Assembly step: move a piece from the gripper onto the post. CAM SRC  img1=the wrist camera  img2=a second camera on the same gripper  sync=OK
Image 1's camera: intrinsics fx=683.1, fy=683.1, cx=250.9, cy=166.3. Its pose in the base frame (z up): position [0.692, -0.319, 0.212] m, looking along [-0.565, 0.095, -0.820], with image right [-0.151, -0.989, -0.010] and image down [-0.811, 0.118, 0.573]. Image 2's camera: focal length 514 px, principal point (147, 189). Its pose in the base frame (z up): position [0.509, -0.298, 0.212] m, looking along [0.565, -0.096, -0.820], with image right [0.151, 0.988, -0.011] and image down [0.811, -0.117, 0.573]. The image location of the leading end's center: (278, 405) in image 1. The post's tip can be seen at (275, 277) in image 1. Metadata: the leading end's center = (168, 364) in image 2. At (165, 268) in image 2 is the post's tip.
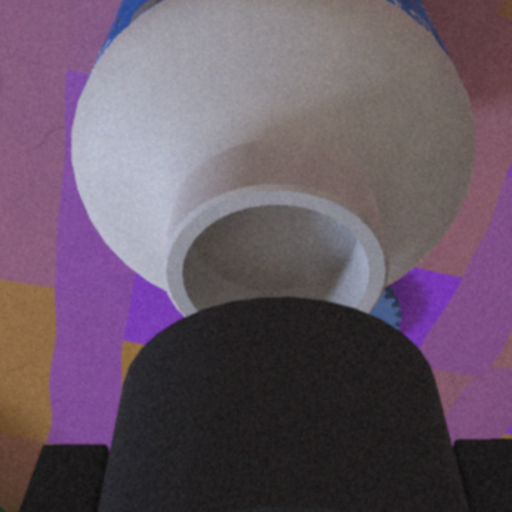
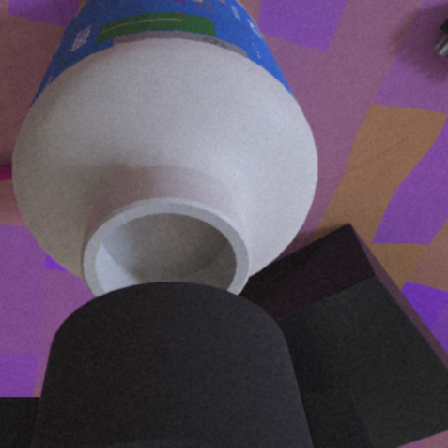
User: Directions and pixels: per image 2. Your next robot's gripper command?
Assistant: It's lined up and straight, so push it straight on.
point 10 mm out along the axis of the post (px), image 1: (276, 317)
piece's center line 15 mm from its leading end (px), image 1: (281, 498)
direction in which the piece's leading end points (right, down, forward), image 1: [0.01, -0.57, 0.82]
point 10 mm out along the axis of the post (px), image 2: (166, 298)
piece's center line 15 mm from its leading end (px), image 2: (169, 433)
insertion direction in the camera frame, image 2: [0.01, -0.57, 0.82]
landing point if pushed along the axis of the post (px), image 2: (165, 268)
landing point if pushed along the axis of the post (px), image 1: (275, 277)
